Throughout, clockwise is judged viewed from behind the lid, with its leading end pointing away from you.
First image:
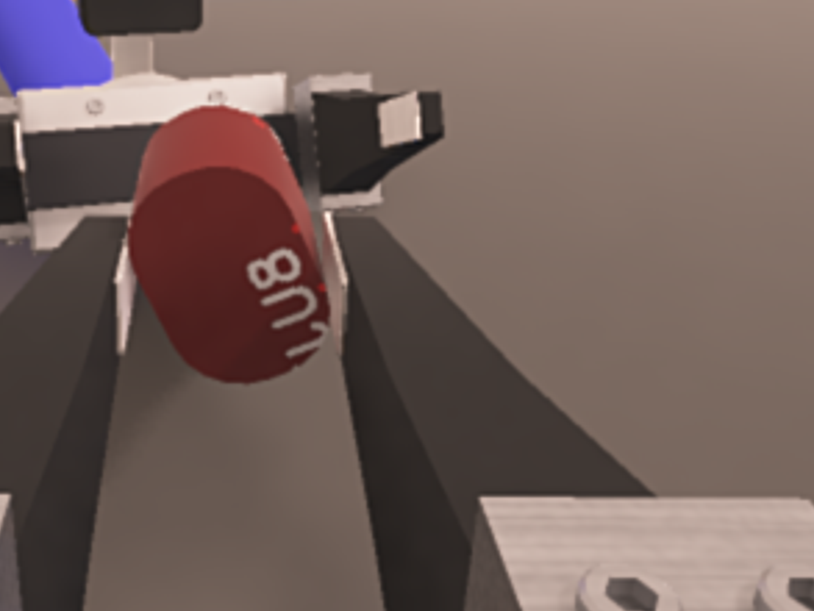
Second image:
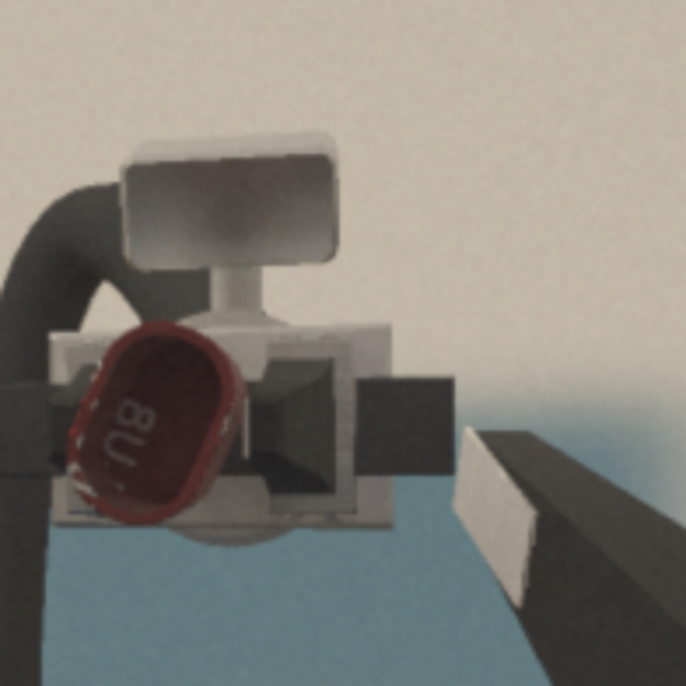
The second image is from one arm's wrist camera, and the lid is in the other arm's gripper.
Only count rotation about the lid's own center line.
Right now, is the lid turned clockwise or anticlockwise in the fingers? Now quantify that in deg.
24° anticlockwise
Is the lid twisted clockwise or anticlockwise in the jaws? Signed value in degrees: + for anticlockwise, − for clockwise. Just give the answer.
+24
